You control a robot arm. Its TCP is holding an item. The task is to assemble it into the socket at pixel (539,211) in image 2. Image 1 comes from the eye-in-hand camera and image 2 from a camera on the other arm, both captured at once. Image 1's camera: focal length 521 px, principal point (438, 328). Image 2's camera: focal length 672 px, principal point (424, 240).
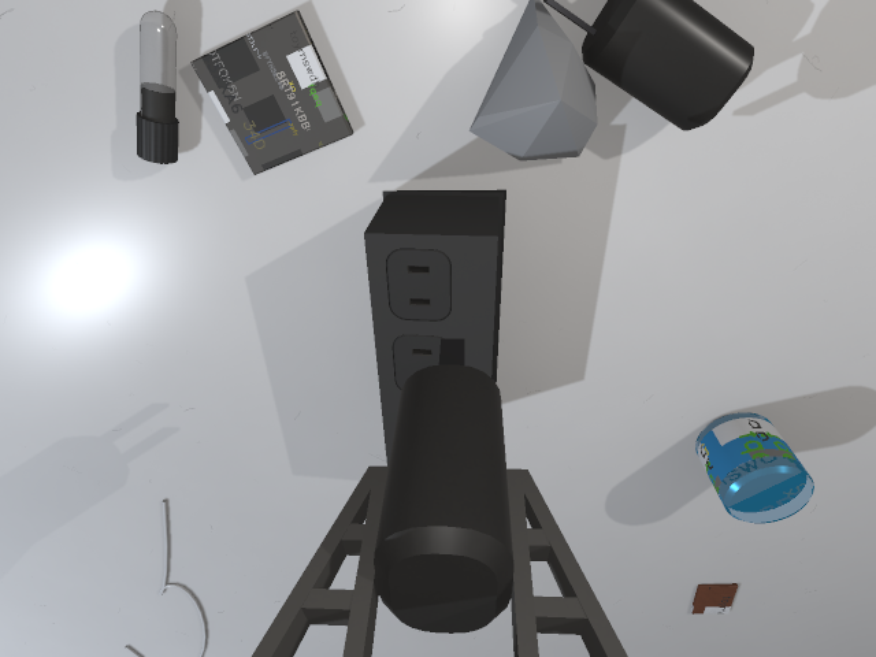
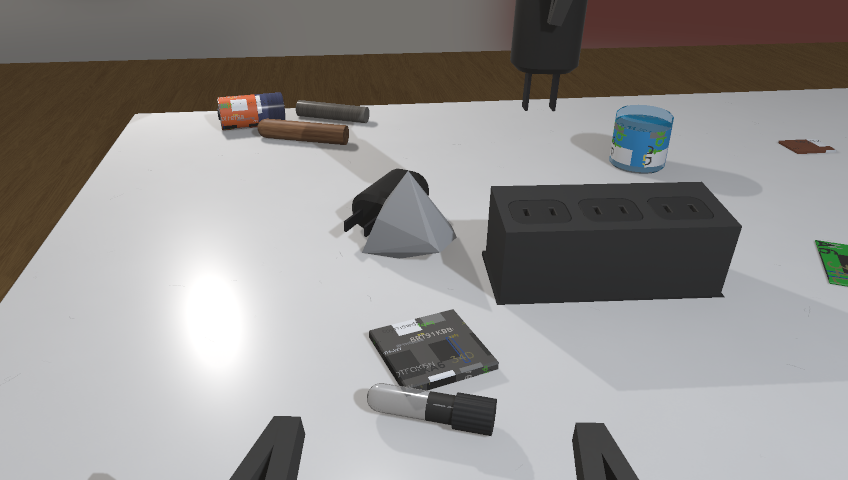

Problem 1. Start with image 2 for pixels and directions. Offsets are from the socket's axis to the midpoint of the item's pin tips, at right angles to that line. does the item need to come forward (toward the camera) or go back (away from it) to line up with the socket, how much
forward, 14.5 mm
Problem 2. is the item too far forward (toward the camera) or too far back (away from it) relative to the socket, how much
too far back, 14.5 mm
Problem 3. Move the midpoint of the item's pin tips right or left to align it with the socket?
right
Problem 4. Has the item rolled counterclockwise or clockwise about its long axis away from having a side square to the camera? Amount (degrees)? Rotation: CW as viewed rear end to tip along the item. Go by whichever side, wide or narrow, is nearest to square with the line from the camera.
counterclockwise, 15 degrees
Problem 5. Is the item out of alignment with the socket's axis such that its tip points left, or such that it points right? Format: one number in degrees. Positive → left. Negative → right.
0
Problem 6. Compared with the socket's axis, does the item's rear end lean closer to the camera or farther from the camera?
farther
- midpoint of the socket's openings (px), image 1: (419, 286)
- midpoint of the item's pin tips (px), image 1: (453, 359)
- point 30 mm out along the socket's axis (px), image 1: (405, 333)
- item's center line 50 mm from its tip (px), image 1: (446, 517)
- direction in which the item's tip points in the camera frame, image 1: [0.05, -0.55, 0.83]
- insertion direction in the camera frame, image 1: [0.11, -0.53, 0.84]
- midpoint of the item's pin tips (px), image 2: (538, 109)
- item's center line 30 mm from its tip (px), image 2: (546, 42)
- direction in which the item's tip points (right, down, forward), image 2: [-0.03, 0.87, 0.49]
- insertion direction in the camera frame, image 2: [-0.02, 0.84, 0.54]
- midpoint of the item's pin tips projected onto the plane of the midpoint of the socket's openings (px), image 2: (528, 195)
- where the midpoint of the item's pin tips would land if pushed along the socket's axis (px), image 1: (464, 282)
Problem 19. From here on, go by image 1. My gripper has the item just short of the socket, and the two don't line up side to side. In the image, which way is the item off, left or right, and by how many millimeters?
Right, 14.8 mm
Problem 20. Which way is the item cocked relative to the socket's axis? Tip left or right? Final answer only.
left
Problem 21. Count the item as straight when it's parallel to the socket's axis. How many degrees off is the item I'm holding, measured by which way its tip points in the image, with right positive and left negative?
-4°
